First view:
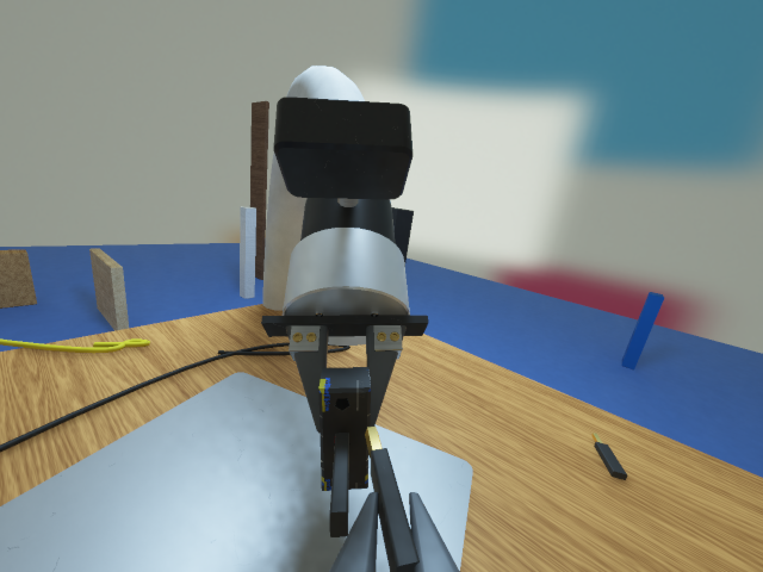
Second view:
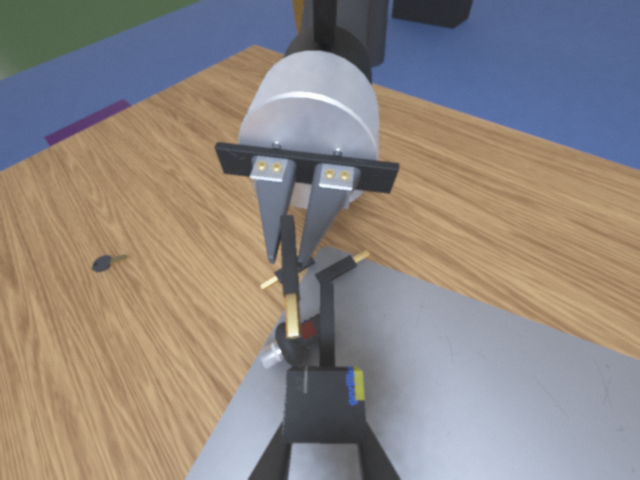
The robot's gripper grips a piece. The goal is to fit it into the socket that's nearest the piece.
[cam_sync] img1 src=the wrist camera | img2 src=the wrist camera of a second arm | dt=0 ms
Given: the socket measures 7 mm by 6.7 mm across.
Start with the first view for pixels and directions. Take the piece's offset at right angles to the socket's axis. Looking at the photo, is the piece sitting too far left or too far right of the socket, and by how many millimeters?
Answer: Too far right, 12.9 mm
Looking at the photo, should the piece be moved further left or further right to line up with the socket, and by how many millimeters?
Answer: Further left, 12.9 mm
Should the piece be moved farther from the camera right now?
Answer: No
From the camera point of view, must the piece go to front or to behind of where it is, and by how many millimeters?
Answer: To front, 5.8 mm
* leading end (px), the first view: (371, 431)
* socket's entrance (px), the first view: (342, 404)
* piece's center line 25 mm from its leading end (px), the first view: (383, 480)
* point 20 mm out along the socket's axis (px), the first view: (340, 435)
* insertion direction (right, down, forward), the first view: [-0.09, -0.29, 0.95]
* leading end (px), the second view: (293, 336)
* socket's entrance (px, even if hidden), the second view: (327, 368)
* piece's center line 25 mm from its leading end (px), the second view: (290, 278)
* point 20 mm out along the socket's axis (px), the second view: (327, 312)
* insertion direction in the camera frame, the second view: [-0.01, 0.84, -0.54]
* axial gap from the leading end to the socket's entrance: 11.9 mm
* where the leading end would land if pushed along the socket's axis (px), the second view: (291, 370)
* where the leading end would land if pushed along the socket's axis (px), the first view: (370, 413)
